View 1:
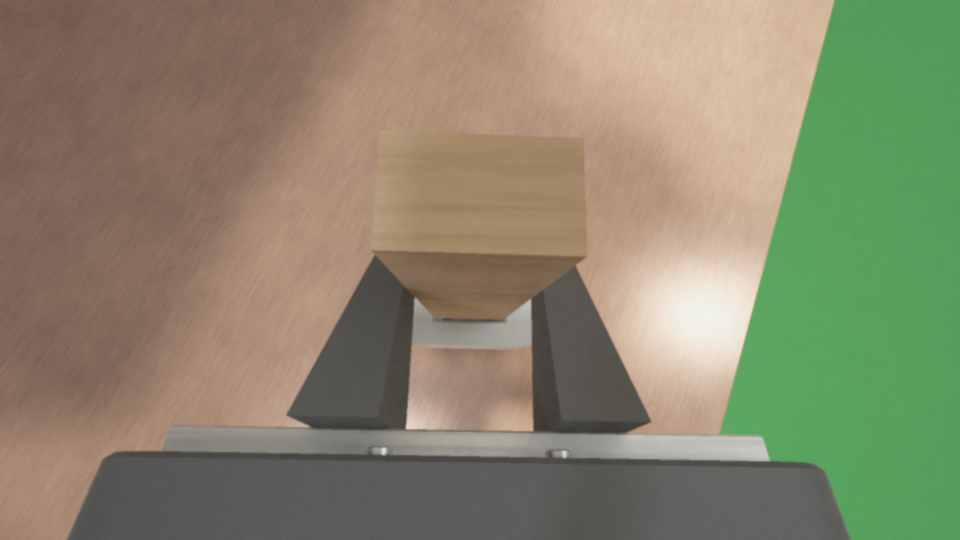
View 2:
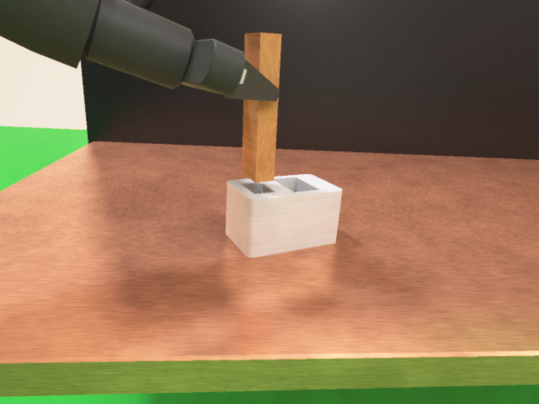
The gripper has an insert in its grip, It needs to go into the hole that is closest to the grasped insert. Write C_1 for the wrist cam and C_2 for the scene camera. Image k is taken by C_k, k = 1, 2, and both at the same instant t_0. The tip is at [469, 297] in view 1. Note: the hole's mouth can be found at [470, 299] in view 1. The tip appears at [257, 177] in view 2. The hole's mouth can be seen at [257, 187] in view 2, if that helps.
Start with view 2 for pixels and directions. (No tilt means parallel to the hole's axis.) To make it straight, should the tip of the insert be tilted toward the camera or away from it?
The tip should be tilted 1.7° toward the camera.
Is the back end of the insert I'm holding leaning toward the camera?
Yes.
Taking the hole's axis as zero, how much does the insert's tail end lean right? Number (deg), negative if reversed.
-0.9
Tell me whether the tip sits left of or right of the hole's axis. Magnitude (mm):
0.7 mm left
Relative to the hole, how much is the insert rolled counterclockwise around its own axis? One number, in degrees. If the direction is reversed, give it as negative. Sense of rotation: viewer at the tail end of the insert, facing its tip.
0.0
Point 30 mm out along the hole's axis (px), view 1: [470, 289]
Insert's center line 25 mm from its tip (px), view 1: [470, 290]
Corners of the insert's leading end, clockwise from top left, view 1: [436, 276], [504, 278], [503, 319], [434, 317]
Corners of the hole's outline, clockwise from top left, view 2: [240, 183], [260, 181], [275, 191], [255, 193]
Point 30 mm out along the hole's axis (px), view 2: [259, 158]
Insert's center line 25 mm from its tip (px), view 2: [258, 152]
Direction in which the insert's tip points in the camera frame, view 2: [-0.05, 0.93, 0.35]
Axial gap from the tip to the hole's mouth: 11.1 mm
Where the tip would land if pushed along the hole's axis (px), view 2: [257, 187]
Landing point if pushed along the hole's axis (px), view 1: [469, 301]
